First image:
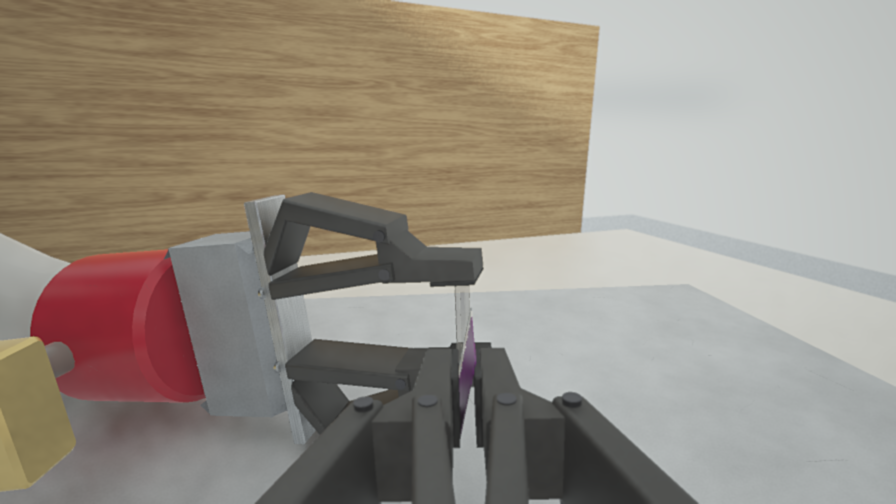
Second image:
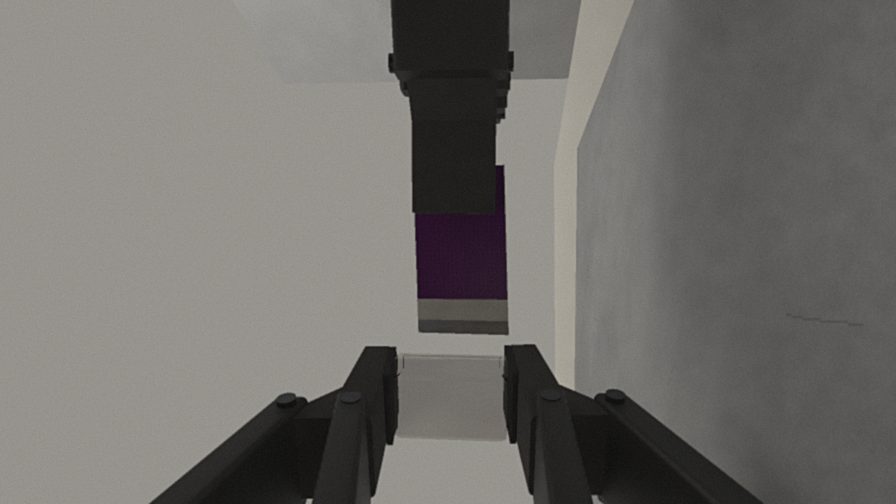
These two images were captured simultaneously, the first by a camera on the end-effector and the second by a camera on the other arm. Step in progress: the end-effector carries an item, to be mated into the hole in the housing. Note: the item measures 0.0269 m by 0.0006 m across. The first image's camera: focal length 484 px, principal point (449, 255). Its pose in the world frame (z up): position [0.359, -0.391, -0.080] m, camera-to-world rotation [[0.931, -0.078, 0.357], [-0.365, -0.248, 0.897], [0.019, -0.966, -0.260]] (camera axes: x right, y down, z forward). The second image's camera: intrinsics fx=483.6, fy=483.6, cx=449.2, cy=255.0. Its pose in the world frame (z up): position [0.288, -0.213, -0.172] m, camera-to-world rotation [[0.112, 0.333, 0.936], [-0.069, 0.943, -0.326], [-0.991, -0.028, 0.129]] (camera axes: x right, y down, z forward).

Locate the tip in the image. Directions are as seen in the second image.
(462, 333)
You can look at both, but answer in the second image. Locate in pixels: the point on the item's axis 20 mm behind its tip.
(460, 264)
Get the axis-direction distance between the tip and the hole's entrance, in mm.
6.6 mm
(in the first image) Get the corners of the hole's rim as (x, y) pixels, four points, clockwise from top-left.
(459, 292), (464, 291), (466, 359), (462, 359)
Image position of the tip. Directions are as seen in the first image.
(464, 340)
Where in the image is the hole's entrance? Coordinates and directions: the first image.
(463, 326)
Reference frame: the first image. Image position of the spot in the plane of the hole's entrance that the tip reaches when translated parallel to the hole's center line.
(464, 333)
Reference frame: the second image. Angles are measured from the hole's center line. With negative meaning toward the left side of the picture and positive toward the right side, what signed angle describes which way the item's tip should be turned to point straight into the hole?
-2°
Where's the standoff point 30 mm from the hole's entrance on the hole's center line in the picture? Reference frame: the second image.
(451, 252)
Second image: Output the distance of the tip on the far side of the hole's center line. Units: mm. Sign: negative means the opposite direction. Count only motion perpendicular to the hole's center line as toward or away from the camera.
0.2
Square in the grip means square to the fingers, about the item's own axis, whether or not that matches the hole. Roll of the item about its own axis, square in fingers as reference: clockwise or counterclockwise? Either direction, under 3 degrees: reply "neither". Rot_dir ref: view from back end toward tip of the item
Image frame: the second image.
clockwise
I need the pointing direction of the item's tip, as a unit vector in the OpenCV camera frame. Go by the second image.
[0.03, 1.00, 0.05]
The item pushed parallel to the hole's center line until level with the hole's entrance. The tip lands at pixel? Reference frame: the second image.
(462, 356)
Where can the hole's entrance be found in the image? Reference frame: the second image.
(451, 356)
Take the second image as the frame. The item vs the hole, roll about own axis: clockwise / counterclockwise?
clockwise
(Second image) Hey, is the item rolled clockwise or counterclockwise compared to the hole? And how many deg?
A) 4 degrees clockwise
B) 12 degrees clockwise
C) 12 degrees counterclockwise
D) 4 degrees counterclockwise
B
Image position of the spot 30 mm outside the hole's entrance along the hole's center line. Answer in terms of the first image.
(464, 361)
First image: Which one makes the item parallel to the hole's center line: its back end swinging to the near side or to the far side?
far side
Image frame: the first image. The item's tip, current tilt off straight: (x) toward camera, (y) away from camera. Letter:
y
